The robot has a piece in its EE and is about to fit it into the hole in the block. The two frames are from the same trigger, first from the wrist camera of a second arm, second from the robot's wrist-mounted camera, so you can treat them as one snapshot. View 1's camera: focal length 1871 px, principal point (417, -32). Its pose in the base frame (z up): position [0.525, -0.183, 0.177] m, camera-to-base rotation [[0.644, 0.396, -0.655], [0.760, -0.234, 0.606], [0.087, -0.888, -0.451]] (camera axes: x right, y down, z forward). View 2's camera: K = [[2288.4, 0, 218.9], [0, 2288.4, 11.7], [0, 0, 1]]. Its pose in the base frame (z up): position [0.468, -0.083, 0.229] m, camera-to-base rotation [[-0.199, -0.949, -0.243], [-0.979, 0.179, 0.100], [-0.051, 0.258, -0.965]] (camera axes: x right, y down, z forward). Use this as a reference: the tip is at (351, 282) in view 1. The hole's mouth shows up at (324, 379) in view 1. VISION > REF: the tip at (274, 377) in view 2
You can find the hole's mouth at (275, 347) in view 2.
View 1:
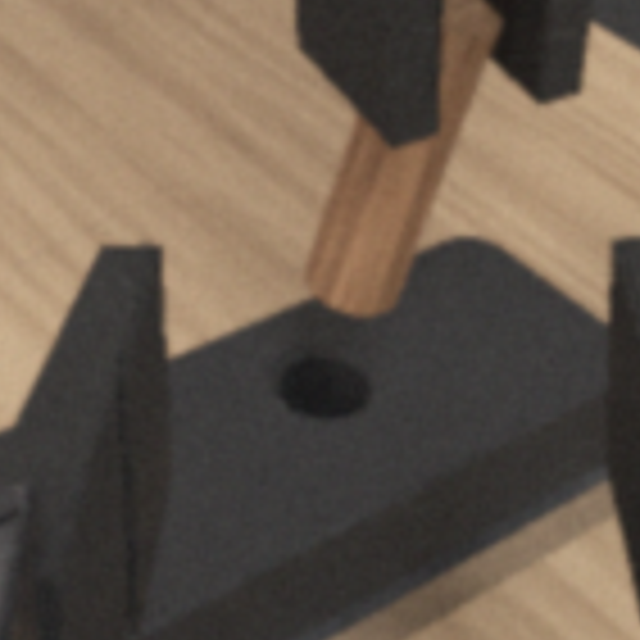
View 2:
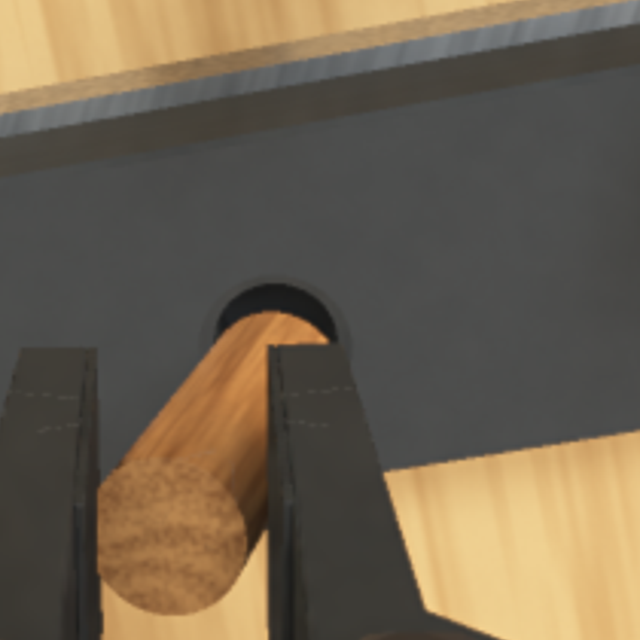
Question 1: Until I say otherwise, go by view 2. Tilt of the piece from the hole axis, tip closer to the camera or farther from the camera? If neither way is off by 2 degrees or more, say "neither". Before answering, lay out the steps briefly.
Tip at (274, 377)
30 mm back along its center line: (197, 490)
If it were straight, that would be at (263, 540)
The difference has a component of 40.3 px closer to the camera
At about 11.94 px/mm, that's 40.3 / 11.94 = 3.4 mm
Its tail end leans asin(3.4 / 30) = 7° that way, so its tip points farther from the camera
So: Farther
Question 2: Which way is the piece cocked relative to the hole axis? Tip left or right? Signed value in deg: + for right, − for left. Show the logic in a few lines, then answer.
Tip at (274, 377)
30 mm back along its center line: (197, 490)
If it were straight, that would be at (263, 540)
The difference has a component of 69.4 px left
At about 13.15 px/mm, that's 69.4 / 13.15 = 5.3 mm
Its tail end leans asin(5.3 / 30) = 10° that way, so its tip points right
So: 10
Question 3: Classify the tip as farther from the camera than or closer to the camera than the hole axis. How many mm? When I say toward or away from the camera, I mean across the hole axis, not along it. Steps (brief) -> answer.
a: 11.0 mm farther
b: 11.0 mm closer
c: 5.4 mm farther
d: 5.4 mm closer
View 2: tip at (274, 377), hole at (275, 347)
View 1: tip at (351, 282), hole at (324, 379)
Let g be the gap along the axis, d the offset away from view 2's camera, and s the offset to the right in view 2
s ≈ 0.1 mm
In view 2 it looks 2.7 mm out along the axis: 0.4 g + 0.92 d = 2.7
In view 1 it looks 11.7 mm out along the axis: 0.77 g + 0.57 d - 0.28 s = 11.7
Solving: g = 19.3 mm, d = -5.4 mm
So: d
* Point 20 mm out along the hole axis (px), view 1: (335, 251)
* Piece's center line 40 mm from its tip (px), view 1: (450, 6)
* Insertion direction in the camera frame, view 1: [-0.09, 0.89, 0.45]
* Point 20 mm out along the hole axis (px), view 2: (269, 436)
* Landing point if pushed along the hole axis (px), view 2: (280, 296)
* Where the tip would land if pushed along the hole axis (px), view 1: (340, 406)
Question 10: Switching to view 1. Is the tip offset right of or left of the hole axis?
Right
